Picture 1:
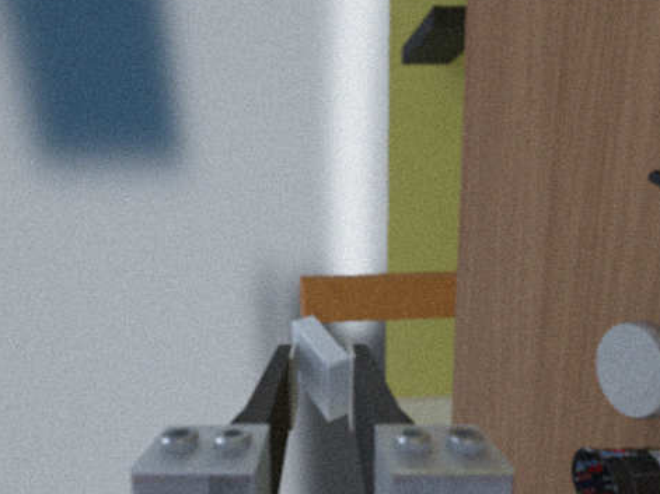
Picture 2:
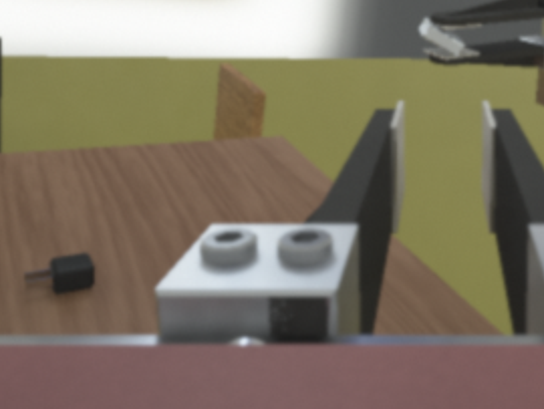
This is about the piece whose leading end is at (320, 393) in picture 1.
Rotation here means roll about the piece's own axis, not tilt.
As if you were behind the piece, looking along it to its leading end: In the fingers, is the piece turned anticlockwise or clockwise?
anticlockwise
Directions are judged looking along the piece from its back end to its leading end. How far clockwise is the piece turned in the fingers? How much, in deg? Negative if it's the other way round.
-29
